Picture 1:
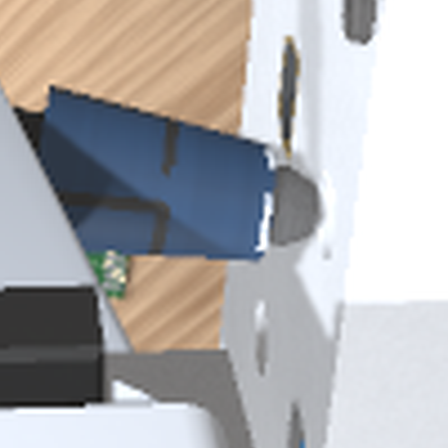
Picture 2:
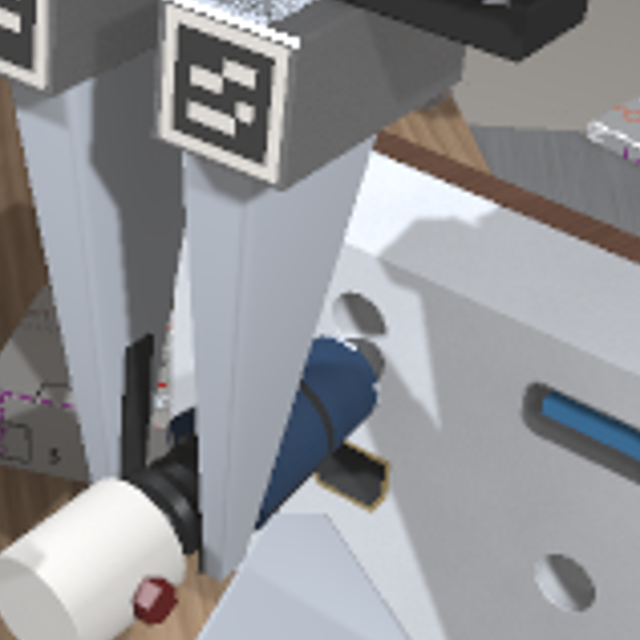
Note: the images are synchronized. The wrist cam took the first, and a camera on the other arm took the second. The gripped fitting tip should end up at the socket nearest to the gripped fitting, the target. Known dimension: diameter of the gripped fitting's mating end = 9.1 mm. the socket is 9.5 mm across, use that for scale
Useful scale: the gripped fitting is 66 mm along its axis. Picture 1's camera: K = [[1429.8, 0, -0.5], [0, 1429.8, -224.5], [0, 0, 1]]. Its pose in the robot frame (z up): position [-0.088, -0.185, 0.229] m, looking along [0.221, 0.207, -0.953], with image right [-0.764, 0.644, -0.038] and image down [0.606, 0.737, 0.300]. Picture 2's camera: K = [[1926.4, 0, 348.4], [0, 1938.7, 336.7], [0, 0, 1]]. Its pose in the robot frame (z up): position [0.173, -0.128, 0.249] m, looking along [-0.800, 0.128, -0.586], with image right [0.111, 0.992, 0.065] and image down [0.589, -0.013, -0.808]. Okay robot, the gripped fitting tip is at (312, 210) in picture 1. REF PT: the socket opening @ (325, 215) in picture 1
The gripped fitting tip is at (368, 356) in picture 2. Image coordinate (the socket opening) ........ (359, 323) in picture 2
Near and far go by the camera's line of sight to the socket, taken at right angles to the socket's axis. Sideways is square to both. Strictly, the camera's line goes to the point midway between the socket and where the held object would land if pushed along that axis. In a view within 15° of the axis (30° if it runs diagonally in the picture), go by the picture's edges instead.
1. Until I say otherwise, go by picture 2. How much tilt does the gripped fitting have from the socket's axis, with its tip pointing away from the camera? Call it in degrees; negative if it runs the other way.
-6

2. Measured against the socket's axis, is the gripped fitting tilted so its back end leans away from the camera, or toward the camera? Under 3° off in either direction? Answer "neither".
away

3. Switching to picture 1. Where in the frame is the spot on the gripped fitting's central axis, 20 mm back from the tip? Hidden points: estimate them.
(142, 182)

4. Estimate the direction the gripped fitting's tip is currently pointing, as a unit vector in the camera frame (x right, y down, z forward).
[0.99, 0.14, -0.08]

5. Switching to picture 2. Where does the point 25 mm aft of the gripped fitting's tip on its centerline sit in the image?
(252, 445)

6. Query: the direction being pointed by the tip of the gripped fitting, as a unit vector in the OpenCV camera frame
[0.64, -0.48, 0.59]

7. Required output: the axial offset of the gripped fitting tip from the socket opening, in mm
0.5

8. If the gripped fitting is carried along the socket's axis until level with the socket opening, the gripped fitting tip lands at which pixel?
(370, 354)

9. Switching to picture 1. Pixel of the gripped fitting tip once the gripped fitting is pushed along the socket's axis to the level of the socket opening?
(316, 210)
